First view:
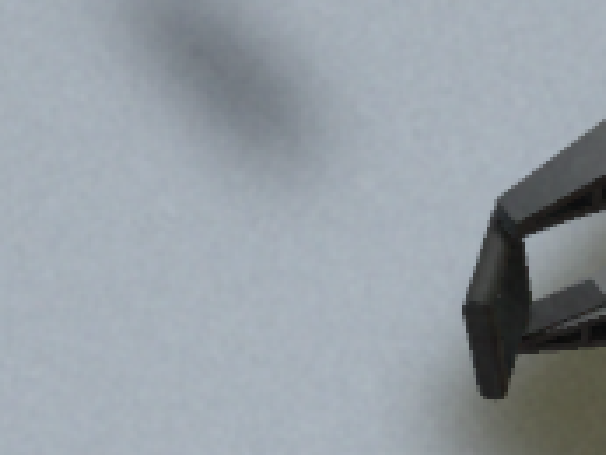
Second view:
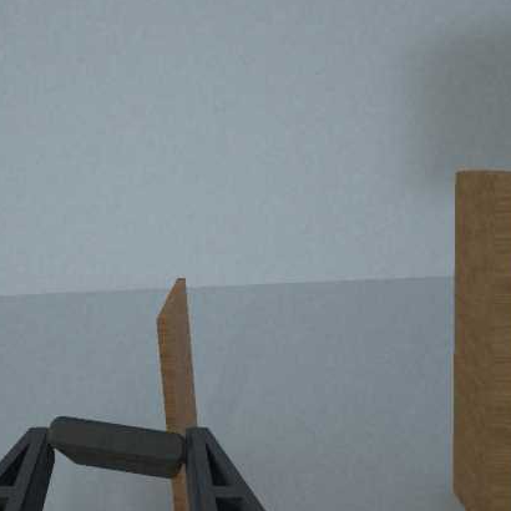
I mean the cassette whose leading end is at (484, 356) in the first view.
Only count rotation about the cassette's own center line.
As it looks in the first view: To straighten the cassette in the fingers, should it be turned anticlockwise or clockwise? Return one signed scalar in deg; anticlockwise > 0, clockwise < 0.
-8
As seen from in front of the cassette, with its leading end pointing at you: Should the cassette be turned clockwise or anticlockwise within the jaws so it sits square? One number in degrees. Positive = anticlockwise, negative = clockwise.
-8
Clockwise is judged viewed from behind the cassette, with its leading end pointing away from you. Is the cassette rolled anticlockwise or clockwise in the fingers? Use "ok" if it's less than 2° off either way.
clockwise
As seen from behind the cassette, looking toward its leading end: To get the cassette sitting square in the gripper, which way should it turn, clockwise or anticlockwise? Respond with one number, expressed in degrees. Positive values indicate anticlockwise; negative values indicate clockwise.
8
